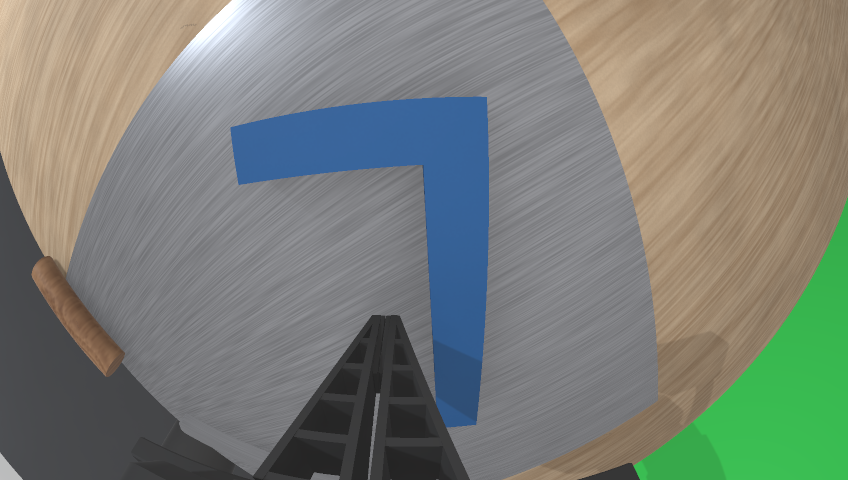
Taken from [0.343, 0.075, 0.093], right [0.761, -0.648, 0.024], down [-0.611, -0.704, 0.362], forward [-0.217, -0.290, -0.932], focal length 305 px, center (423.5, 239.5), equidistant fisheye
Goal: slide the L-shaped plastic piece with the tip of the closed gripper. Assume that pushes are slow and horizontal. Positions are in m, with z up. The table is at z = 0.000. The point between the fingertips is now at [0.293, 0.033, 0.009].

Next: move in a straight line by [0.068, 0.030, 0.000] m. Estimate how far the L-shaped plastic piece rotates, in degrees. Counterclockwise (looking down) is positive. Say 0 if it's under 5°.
-11

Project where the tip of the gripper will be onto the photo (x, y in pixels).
[493, 120]

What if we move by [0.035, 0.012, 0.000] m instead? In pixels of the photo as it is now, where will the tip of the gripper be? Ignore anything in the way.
[443, 241]

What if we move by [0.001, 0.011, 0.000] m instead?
[367, 304]

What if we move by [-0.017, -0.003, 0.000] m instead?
[360, 354]

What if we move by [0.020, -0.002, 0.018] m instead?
[438, 331]
